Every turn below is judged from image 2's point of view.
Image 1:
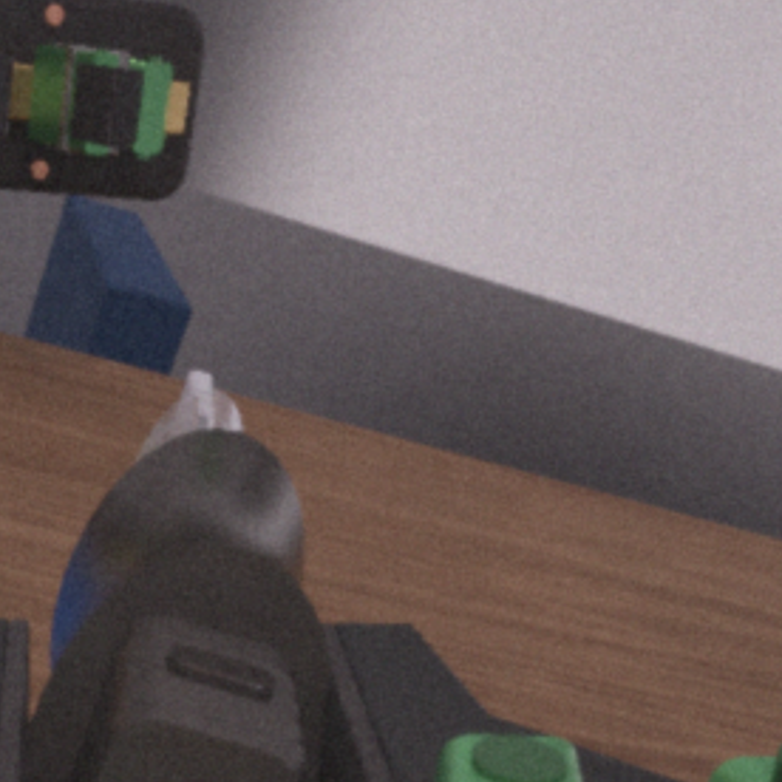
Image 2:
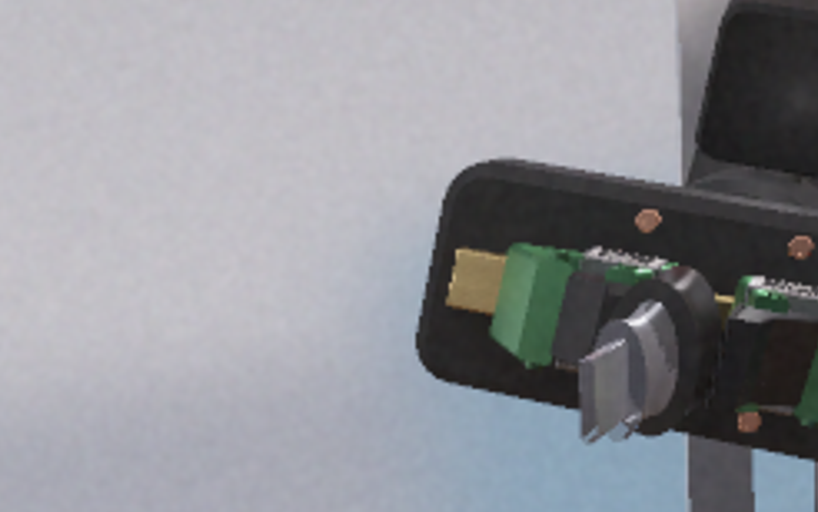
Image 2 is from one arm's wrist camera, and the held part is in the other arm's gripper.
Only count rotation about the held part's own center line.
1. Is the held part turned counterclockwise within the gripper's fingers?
Yes

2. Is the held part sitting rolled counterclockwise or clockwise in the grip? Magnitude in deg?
Counterclockwise, 16 degrees
